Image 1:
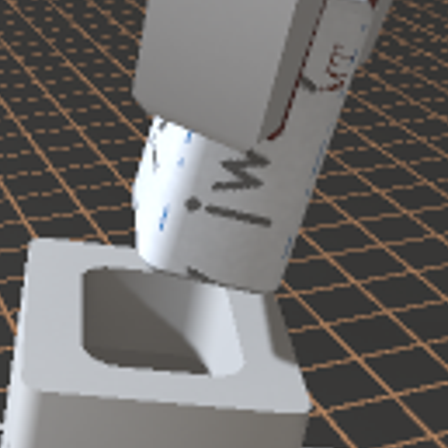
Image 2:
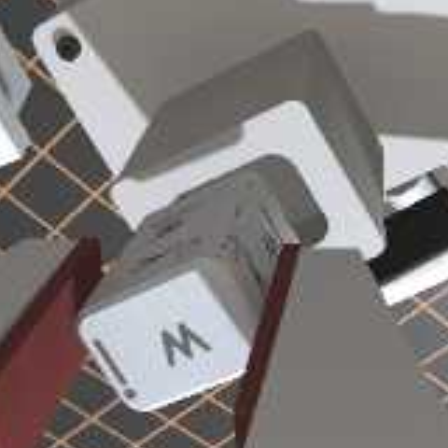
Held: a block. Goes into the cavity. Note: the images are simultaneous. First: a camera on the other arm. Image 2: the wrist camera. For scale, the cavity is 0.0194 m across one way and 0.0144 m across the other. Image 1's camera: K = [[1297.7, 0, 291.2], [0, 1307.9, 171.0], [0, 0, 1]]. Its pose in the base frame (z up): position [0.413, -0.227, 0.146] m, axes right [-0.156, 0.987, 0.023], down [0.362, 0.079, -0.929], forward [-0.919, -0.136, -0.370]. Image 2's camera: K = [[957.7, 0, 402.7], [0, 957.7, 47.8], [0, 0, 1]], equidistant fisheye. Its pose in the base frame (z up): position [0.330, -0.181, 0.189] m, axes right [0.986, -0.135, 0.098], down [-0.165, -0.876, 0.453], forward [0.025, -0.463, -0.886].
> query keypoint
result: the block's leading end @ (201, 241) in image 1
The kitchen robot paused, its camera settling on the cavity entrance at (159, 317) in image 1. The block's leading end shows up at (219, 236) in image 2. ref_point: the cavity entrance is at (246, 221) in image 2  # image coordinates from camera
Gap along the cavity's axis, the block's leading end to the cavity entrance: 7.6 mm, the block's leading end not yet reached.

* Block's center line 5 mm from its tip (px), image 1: (216, 193)
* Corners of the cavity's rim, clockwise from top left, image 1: (80, 263), (224, 279), (248, 379), (82, 363)
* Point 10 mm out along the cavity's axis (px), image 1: (177, 218)
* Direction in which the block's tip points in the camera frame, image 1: [-0.31, 0.89, 0.34]
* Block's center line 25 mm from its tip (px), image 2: (174, 332)
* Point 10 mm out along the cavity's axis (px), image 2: (235, 259)
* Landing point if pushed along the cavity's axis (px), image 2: (228, 207)
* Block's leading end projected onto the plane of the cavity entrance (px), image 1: (187, 315)
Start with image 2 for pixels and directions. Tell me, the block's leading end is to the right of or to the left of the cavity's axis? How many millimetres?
Left, 2.7 mm
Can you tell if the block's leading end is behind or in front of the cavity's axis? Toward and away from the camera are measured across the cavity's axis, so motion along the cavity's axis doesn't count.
In front
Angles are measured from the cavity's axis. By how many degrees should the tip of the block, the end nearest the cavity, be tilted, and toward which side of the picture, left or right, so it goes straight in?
3° to the left
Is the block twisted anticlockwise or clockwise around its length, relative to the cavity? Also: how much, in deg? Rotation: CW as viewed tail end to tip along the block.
0°
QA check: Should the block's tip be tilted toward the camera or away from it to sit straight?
The tip should be tilted 6° toward the camera.
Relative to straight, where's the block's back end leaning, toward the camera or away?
It's leaning toward the camera.
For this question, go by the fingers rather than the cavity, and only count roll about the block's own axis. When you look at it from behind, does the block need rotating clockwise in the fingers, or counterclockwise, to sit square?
clockwise
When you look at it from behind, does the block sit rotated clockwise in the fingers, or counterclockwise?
counterclockwise
